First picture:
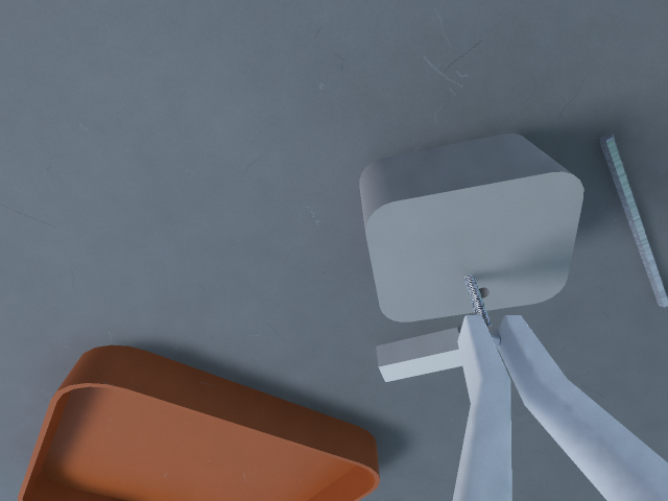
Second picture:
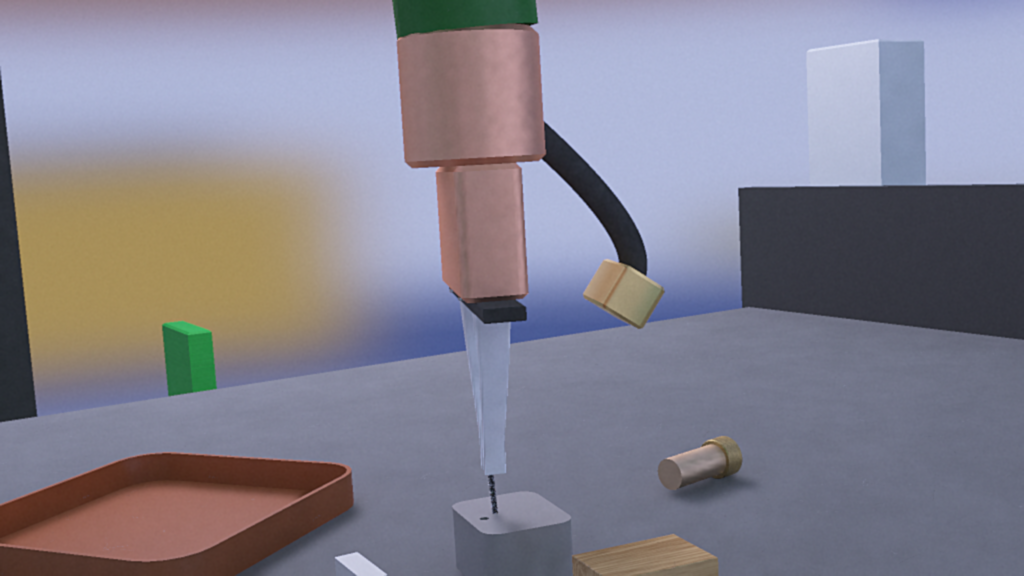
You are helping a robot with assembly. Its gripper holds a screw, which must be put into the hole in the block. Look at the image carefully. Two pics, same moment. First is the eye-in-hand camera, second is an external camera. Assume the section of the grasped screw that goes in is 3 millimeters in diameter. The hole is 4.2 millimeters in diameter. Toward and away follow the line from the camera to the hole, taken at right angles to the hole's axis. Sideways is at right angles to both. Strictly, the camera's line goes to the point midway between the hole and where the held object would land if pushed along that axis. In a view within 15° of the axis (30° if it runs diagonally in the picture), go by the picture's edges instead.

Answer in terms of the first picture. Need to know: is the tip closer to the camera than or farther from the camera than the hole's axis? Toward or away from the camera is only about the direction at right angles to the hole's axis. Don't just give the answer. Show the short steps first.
The first picture: tip at (469, 278), hole at (482, 293)
The second picture: tip at (495, 513), hole at (484, 518)
Let g be the gap along the axis, d the offset away from the first picture's camera, and s the offset to the right in the first picture
s ≈ -1.4 mm
In the first picture it looks -5.0 mm out along the axis: 0.72 g + 0.69 d + 0.01 s = -5.0
In the second picture it looks 2.0 mm out along the axis: 0.95 g - 0.19 d - 0.24 s = 2.0
Solving: g = 0.3 mm, d = -7.5 mm
Answer: closer
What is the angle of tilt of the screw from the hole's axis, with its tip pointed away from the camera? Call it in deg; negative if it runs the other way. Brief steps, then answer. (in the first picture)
Tip at (469, 278)
10 mm back along its center line: (477, 304)
If it were straight, that would be at (481, 303)
The difference has a component of 0.1 px farther from the camera
At about 2.71 px/mm, that's 0.1 / 2.71 = 0.0 mm
Its tail end leans asin(0.0 / 10) = 0° that way
Answer: 0
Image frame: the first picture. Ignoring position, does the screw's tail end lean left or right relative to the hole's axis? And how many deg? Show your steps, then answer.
Tip at (469, 278)
10 mm back along its center line: (477, 304)
If it were straight, that would be at (481, 303)
The difference has a component of 3.6 px left
At about 4.02 px/mm, that's 3.6 / 4.02 = 0.9 mm
Its tail end leans asin(0.9 / 10) = 5° that way, so its tip points right
Answer: left, 5 degrees
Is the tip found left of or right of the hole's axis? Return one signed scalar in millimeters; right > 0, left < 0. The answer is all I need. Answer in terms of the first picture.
-1.4
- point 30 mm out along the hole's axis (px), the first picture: (526, 383)
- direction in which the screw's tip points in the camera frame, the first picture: [0.07, -0.61, 0.79]
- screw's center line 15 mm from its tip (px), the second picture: (491, 480)
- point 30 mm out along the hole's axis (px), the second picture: (480, 453)
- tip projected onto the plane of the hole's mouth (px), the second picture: (495, 513)
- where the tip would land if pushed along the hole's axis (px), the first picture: (469, 277)
